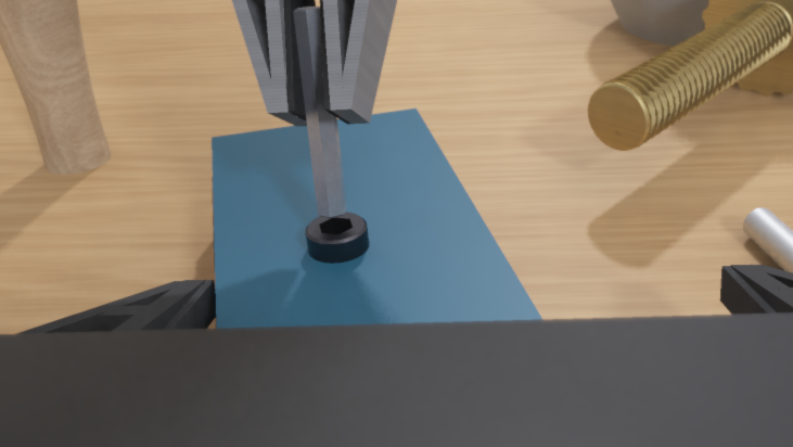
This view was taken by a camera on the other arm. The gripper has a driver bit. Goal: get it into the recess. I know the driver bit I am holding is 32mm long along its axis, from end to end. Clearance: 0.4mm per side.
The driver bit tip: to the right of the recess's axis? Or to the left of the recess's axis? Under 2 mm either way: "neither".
neither

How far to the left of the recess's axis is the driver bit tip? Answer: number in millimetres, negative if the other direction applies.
0

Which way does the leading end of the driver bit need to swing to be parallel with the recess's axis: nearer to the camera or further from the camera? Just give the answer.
Further

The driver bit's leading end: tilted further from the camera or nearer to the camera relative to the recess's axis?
Nearer

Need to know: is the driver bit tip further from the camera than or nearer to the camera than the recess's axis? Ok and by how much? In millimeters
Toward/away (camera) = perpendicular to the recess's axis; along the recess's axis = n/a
Further, 1 mm

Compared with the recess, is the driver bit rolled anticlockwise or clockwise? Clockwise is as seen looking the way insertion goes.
Clockwise

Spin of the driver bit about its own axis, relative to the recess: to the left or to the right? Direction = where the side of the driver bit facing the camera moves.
Left

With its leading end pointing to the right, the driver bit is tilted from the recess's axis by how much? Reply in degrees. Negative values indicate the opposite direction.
-1
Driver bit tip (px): [332, 213]
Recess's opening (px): [335, 225]
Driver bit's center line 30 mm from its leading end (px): [310, 19]
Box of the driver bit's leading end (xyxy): [318, 208, 346, 218]
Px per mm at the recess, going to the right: 6.4
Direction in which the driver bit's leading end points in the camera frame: [0.06, 0.94, 0.35]
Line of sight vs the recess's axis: 60 deg
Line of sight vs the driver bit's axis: 71 deg
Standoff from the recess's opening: 1 mm
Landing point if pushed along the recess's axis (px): [333, 221]
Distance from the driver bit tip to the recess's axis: 1 mm
